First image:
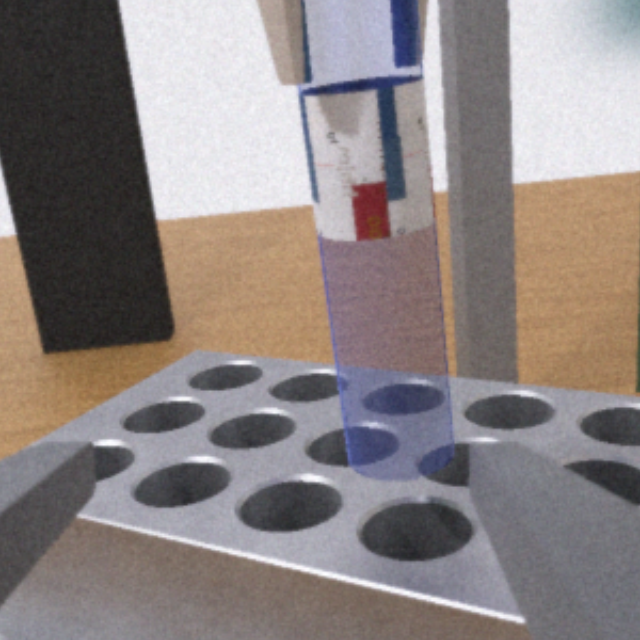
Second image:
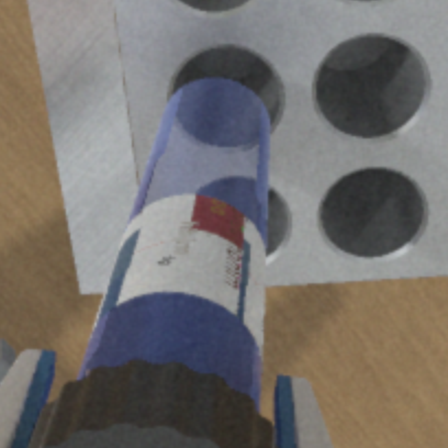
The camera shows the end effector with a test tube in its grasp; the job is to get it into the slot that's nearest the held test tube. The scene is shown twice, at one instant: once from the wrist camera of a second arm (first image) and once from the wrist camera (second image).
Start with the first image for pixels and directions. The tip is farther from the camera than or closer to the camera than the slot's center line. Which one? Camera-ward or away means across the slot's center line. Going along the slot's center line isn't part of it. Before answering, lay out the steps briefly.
The first image: tip at (401, 456), slot at (416, 526)
The second image: tip at (216, 127), slot at (226, 100)
Let g be the gap along the axis, d the offset away from the first image's camera, and s the offset to the right in the first image
s ≈ -2.5 mm
In the first image it looks 18.0 mm out along the axis: 0.85 g + 0.53 d = 18.0
In the second image it looks -2.3 mm across the axis (right is positive): 0.84 d + 0.54 s = -2.3
Solving: g = 21.9 mm, d = -1.1 mm
Final answer: Closer
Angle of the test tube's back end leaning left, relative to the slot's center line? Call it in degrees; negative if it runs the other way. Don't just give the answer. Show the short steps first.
Tip at (401, 456)
50 mm back along its center line: (381, 271)
If it were straight, that would be at (387, 269)
The difference has a component of 5.9 px left
At about 4.22 px/mm, that's 5.9 / 4.22 = 1.4 mm
Its back end leans asin(1.4 / 50) = 2° that way, so its tip points right
Final answer: 2
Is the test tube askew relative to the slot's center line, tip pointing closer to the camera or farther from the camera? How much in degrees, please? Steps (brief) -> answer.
If it were straight, the test tube would be seen about 63° from end-on
It's seen about 61° from end-on
Its back end leans 63 - 61 = 2° closer to the camera, so its tip points farther from the camera
Final answer: 2 degrees farther
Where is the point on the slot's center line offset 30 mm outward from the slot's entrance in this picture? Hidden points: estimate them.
(408, 425)
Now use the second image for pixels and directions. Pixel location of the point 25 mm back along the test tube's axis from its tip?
(208, 172)
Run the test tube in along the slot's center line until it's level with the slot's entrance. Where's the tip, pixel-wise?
(218, 95)
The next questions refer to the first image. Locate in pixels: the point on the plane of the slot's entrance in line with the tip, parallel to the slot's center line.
(407, 529)
